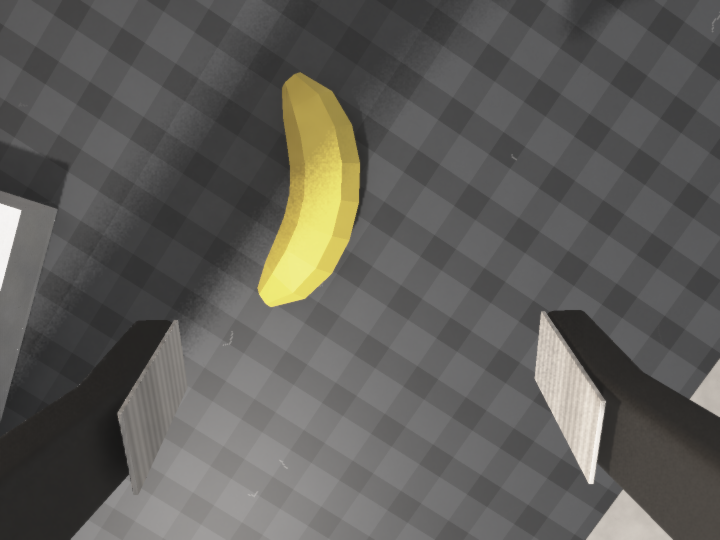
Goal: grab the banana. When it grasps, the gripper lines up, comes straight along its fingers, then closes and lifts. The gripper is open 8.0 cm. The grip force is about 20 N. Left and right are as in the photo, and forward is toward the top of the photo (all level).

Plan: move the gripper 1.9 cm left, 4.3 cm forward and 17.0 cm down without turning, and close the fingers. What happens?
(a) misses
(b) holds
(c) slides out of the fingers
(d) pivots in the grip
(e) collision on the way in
b

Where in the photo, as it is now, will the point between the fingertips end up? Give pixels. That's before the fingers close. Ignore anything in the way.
(319, 179)

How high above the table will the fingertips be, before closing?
0.5 cm

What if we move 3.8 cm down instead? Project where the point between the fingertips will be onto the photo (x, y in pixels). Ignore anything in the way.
(359, 317)

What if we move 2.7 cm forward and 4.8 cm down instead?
(359, 221)
